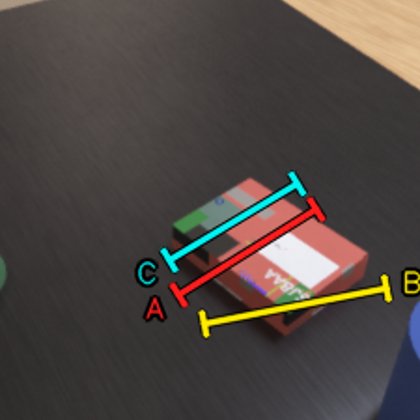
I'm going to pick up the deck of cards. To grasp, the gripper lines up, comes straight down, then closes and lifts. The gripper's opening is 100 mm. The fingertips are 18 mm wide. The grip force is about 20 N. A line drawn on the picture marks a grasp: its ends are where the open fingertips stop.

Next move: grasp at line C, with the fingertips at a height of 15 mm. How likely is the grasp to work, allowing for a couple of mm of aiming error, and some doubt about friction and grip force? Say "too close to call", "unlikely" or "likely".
likely
